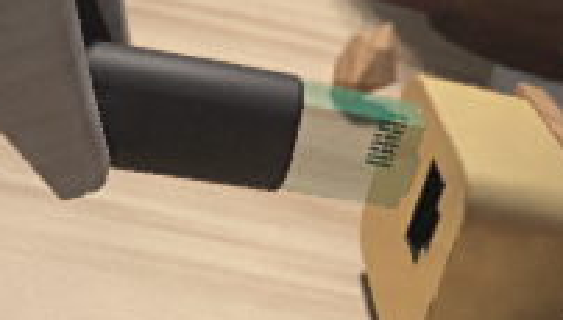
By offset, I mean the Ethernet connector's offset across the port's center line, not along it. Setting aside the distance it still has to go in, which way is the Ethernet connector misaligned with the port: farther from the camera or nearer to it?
Nearer
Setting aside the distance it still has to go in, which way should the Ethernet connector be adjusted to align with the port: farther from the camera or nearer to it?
Farther
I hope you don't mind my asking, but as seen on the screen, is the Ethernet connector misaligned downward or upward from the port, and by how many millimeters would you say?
Upward, 7 mm
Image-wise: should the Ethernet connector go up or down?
Down
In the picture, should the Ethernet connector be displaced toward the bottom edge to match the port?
Yes
